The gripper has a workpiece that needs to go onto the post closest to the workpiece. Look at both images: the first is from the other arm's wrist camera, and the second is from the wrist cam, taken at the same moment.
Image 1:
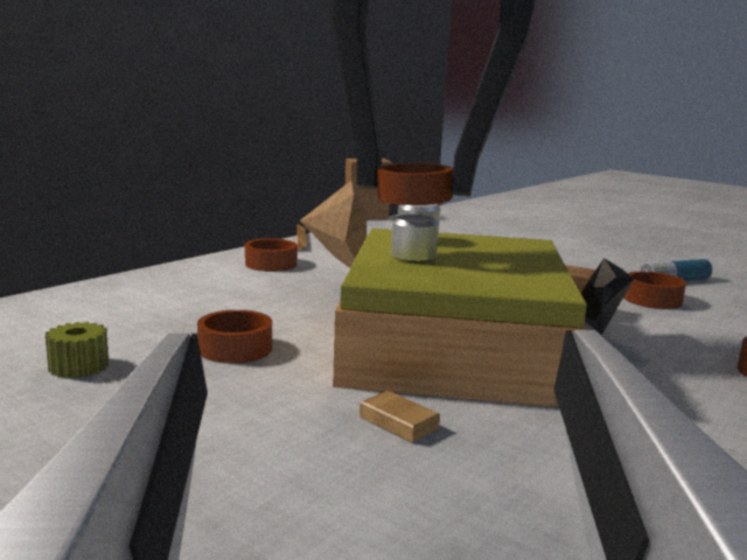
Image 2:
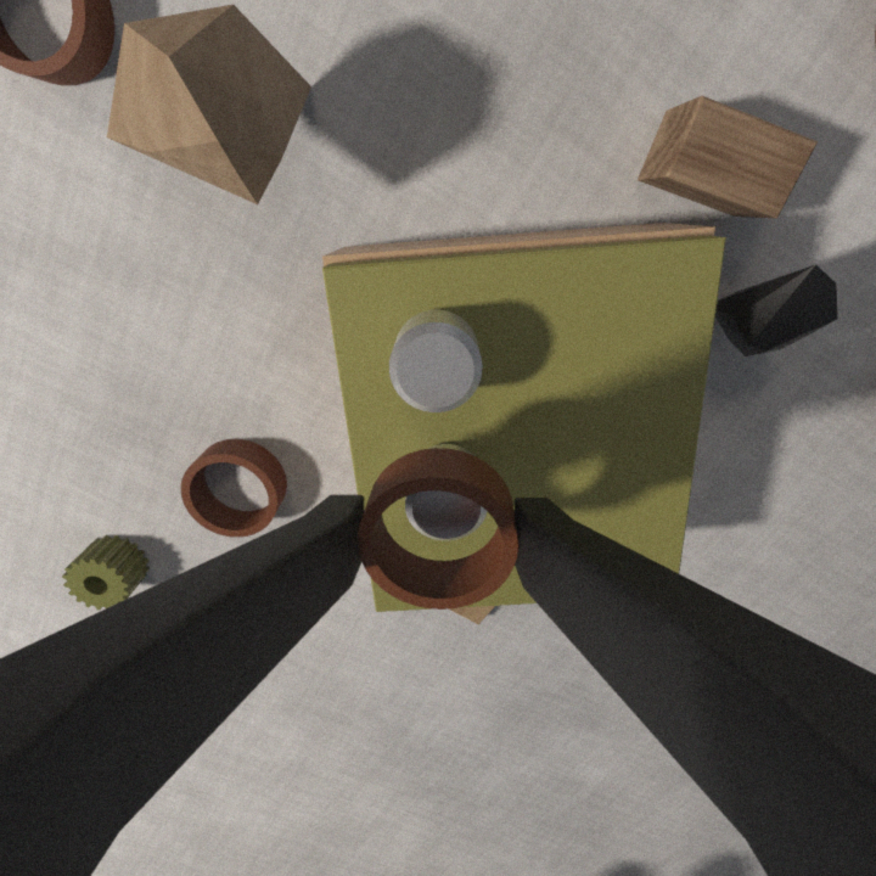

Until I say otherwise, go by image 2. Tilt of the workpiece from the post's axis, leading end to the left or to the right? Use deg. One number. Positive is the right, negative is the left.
3.0

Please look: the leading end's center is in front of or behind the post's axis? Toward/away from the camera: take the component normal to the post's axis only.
in front
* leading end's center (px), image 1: [415, 198]
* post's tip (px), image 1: [415, 218]
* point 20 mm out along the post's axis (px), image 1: [418, 175]
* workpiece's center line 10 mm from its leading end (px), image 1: [415, 176]
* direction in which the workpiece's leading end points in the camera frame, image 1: [0.01, 0.95, 0.30]
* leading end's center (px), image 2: [440, 512]
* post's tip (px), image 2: [446, 510]
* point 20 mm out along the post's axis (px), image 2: [446, 556]
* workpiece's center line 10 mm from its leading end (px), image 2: [438, 536]
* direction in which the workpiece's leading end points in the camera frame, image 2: [0.05, -0.43, 0.90]
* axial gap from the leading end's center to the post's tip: 9 mm
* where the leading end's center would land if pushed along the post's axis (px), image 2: [440, 494]
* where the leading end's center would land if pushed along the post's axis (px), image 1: [413, 216]
